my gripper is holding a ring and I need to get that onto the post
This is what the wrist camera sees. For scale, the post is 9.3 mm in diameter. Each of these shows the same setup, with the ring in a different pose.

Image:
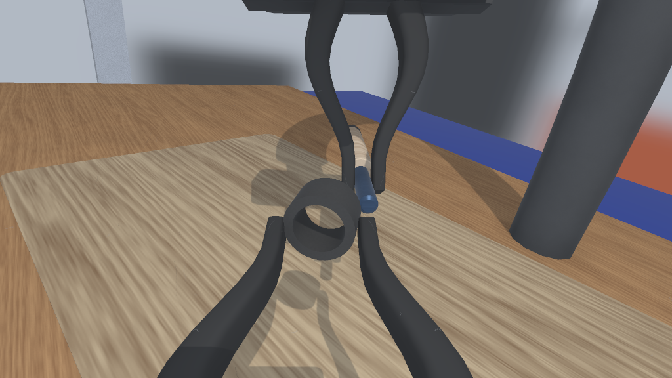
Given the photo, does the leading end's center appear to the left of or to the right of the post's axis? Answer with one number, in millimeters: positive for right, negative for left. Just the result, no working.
-18
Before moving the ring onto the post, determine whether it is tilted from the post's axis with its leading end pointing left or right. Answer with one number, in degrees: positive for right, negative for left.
+12
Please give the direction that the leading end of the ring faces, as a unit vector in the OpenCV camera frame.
[0.19, -0.40, 0.89]

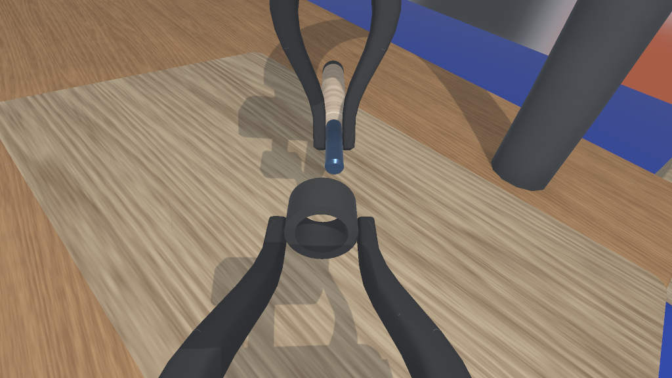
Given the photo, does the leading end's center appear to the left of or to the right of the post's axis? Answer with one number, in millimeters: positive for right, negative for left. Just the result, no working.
-5
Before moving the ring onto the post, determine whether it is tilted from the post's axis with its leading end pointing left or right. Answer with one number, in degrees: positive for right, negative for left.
0
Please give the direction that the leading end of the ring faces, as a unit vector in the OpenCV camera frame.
[-0.01, -0.61, 0.79]

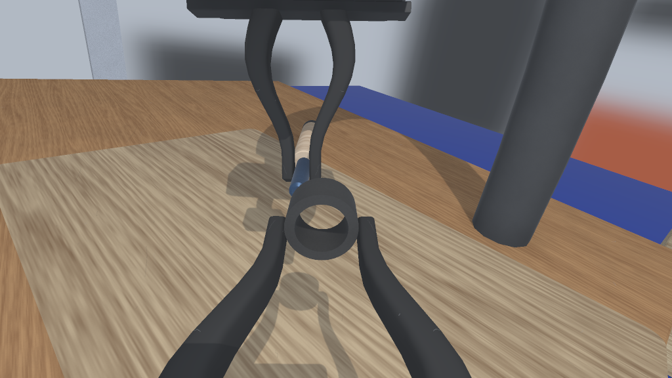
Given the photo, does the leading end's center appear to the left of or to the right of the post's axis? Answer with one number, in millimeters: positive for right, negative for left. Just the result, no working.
+13
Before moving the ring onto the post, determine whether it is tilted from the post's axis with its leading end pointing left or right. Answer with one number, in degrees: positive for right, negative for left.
0
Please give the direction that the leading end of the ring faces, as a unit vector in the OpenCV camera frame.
[-0.01, -0.39, 0.92]

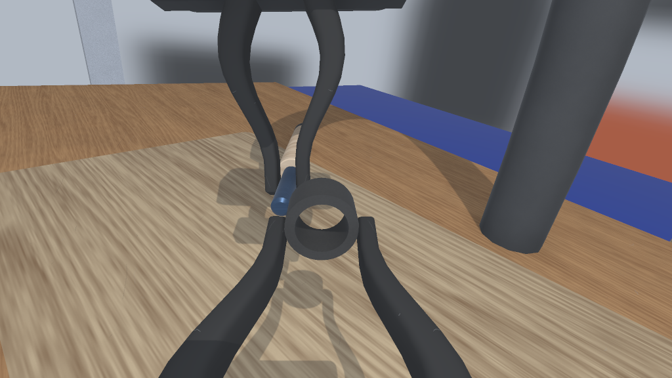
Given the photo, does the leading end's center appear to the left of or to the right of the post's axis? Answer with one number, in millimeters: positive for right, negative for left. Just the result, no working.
+18
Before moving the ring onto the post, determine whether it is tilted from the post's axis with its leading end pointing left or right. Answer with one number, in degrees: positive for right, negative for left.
-2
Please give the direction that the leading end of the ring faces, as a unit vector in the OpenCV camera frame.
[-0.04, -0.39, 0.92]

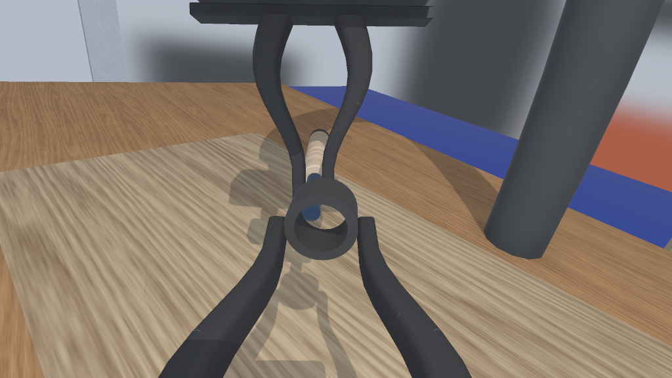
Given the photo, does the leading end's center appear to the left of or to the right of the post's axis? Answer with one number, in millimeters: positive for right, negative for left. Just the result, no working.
+6
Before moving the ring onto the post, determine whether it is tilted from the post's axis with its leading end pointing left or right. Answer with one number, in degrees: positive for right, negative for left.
+4
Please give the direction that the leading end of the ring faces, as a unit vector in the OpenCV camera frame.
[0.05, -0.39, 0.92]

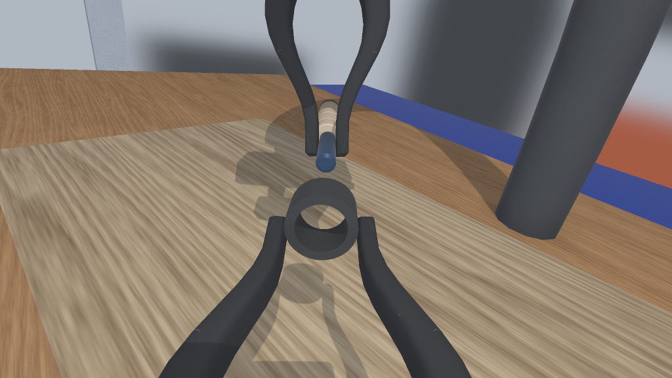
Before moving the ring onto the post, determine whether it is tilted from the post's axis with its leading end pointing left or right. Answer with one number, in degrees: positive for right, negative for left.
+1
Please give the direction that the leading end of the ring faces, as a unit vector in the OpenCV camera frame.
[0.02, -0.39, 0.92]

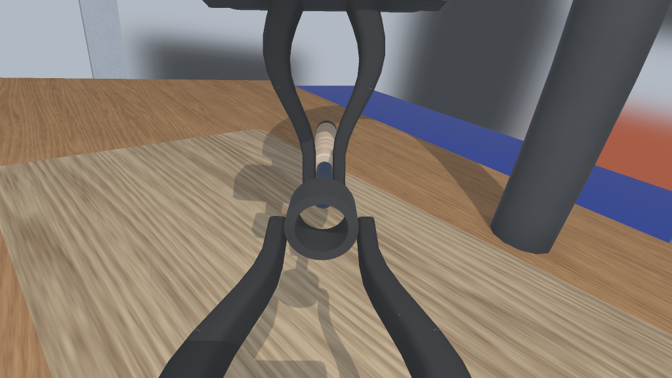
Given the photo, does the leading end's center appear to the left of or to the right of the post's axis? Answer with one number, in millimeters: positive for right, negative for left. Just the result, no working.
0
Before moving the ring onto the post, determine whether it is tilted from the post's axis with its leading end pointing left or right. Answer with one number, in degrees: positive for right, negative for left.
0
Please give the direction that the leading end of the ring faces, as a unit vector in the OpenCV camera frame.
[-0.01, -0.39, 0.92]

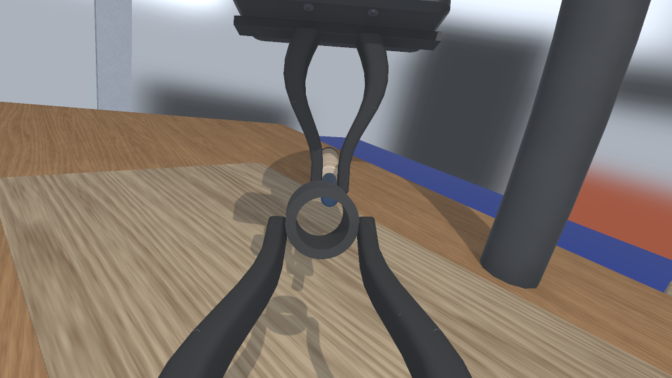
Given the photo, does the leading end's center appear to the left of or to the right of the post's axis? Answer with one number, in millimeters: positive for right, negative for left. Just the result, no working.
-5
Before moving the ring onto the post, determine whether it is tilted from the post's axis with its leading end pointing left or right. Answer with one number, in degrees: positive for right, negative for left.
-5
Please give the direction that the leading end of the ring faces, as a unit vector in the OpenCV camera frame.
[-0.12, -0.17, 0.98]
